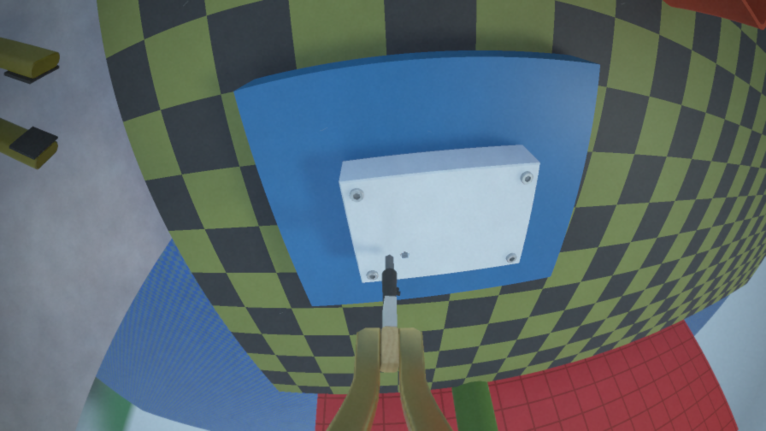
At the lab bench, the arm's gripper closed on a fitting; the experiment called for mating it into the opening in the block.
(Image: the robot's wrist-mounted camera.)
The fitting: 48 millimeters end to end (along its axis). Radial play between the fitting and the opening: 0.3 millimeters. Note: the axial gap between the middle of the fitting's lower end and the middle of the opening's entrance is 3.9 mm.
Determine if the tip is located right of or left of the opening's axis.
left

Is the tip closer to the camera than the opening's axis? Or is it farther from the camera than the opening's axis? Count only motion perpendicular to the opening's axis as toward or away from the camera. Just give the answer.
closer

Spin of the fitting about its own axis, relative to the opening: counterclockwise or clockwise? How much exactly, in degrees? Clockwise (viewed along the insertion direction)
Hard to tell from this view: somewhere between 22 degrees clockwise and 17 degrees counterclockwise. I'd look again from closer, or from another side.

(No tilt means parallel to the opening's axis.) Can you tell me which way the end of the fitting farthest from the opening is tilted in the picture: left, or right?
Left

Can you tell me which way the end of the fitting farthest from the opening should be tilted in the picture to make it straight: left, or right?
Right
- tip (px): [389, 257]
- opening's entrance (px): [404, 255]
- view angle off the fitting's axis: 44 degrees
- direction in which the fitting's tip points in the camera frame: [0.01, -0.59, 0.81]
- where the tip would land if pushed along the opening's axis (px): [388, 250]
